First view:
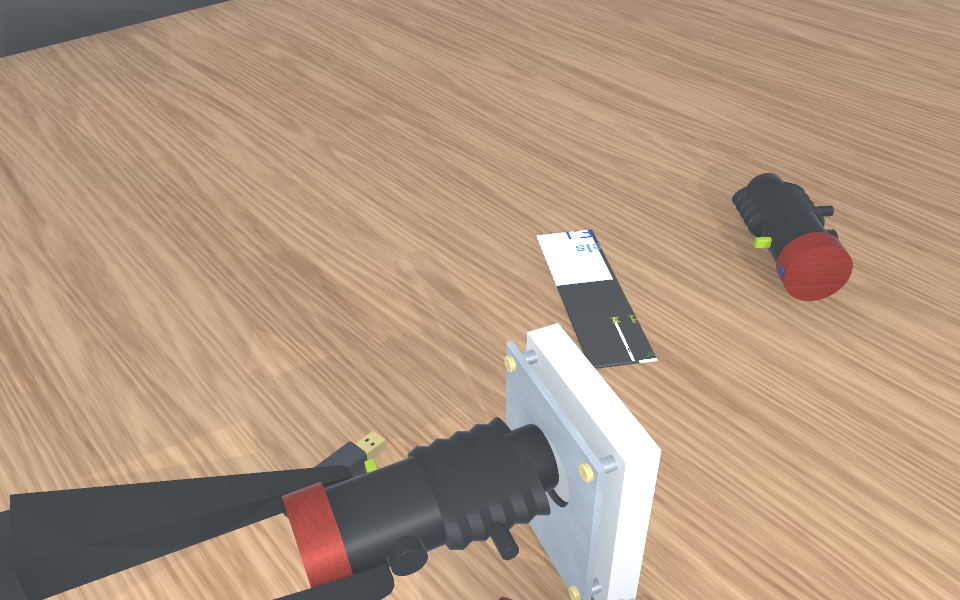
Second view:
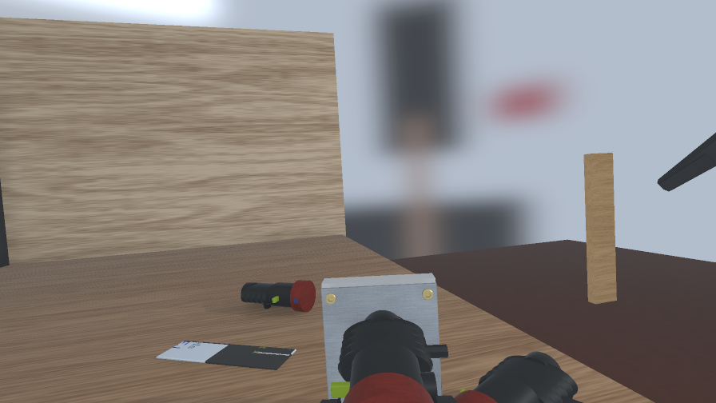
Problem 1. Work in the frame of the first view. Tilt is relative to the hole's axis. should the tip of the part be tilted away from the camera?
yes
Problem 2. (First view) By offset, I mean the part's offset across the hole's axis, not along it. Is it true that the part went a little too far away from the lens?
No
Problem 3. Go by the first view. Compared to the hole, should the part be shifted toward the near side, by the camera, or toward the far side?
Toward the far side, 2.6 mm.
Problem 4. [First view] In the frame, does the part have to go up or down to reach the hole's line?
It has to go down in the frame.
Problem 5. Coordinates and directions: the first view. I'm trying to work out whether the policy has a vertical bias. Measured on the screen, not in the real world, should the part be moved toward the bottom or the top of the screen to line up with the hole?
Bottom
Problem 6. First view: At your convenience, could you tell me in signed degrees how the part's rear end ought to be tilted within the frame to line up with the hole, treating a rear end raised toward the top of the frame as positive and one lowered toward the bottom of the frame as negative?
+1.7°
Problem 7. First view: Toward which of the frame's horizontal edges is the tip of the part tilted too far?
Toward the top edge
